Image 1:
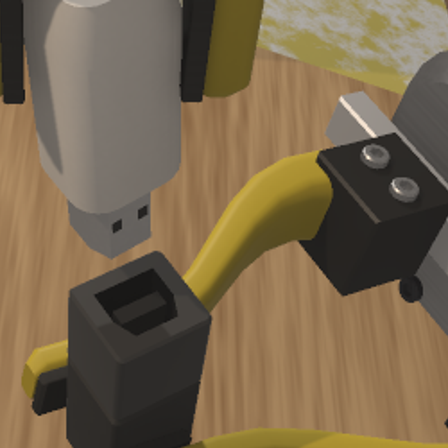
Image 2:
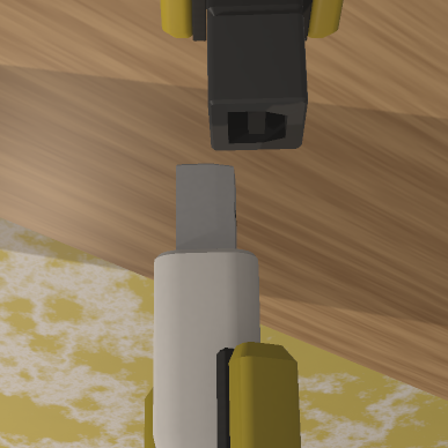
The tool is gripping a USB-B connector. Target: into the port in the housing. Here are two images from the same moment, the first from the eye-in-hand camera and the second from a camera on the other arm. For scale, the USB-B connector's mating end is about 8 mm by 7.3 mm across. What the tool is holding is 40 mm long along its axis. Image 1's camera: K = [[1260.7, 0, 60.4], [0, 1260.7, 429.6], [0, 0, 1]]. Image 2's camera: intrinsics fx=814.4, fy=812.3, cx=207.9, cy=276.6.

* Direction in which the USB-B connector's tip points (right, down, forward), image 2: [-0.01, -0.97, 0.23]
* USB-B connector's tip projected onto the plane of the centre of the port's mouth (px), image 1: (112, 265)
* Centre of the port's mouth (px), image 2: (257, 127)
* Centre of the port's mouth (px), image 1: (140, 303)
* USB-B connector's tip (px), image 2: (207, 173)
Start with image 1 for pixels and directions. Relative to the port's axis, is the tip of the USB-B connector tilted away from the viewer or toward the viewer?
Away
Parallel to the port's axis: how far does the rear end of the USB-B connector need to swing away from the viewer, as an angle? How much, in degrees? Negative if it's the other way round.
3
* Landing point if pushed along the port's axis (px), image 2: (206, 128)
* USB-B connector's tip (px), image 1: (114, 229)
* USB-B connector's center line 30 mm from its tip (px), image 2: (208, 403)
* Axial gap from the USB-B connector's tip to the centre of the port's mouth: 0.007 m
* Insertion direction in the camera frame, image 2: [-0.01, -0.95, 0.32]
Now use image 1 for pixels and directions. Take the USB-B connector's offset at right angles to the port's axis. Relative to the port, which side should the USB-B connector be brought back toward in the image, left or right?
Right
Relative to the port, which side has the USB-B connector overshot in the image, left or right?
Left
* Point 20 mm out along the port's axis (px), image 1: (151, 190)
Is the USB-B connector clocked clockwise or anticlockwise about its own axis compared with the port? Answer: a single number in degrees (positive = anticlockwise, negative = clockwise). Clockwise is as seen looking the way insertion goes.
2
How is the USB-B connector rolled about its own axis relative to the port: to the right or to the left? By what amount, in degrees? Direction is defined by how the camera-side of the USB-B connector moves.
Right, 2°
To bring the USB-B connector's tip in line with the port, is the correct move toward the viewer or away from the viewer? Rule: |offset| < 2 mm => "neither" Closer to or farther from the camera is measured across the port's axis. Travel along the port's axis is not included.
Toward
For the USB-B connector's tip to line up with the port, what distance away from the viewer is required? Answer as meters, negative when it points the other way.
-0.006
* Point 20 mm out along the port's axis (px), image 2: (261, 268)
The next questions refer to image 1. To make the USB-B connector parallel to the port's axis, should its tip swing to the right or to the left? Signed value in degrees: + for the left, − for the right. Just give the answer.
4
